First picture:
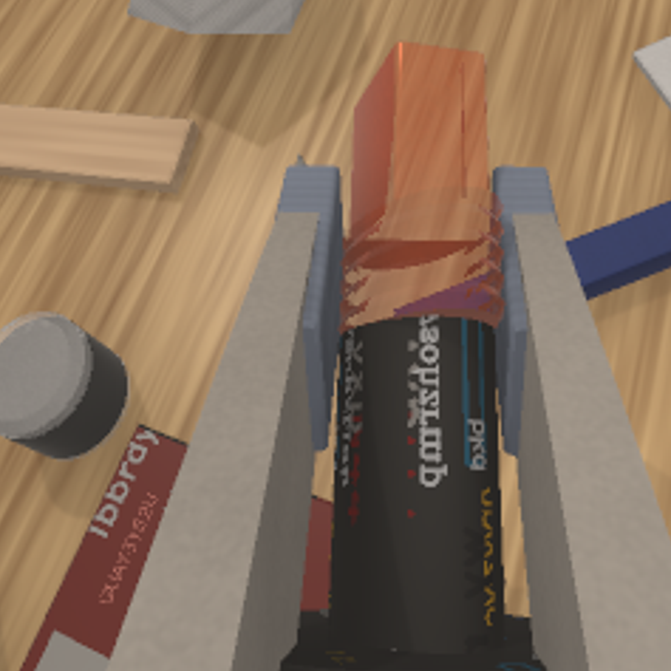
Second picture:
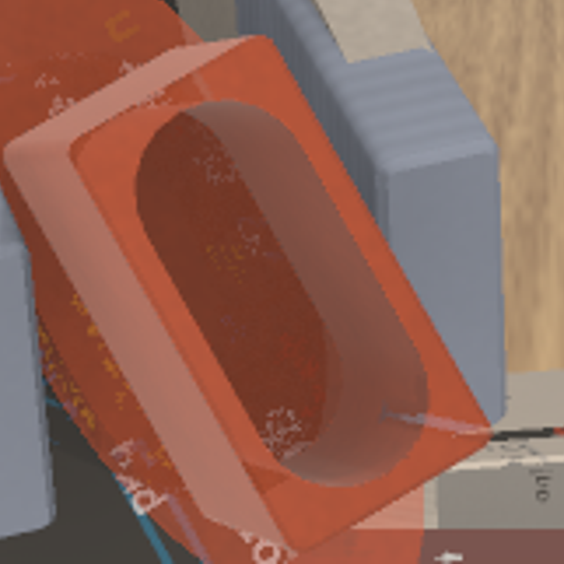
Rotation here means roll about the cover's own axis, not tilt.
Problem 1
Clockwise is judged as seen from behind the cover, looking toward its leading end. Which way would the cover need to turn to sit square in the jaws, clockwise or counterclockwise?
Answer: Counterclockwise
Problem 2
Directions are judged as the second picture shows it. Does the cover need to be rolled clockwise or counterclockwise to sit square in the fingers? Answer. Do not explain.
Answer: Clockwise
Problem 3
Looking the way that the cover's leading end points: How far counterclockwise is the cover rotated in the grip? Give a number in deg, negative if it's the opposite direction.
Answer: -17
